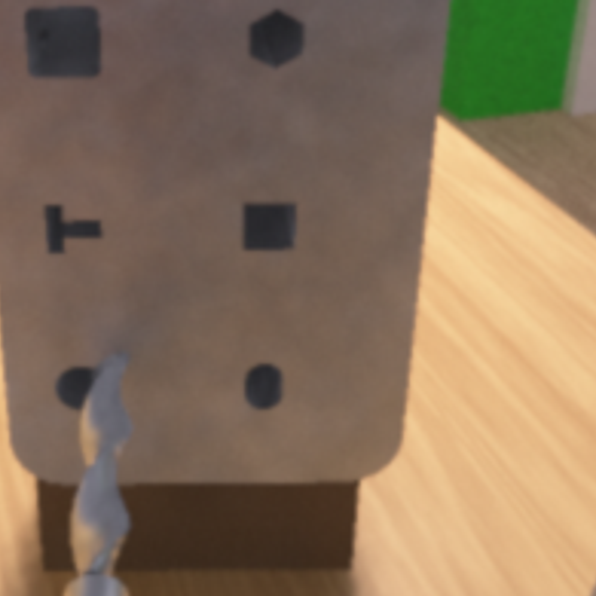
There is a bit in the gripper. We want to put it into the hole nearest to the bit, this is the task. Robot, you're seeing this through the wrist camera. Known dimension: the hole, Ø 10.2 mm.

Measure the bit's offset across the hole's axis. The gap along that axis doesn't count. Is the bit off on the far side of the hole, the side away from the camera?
No

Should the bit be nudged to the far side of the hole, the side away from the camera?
Yes

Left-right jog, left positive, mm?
4.9 mm

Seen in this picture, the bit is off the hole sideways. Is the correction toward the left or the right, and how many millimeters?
Toward the left, 4.9 mm

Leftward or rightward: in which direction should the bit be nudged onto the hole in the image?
Leftward
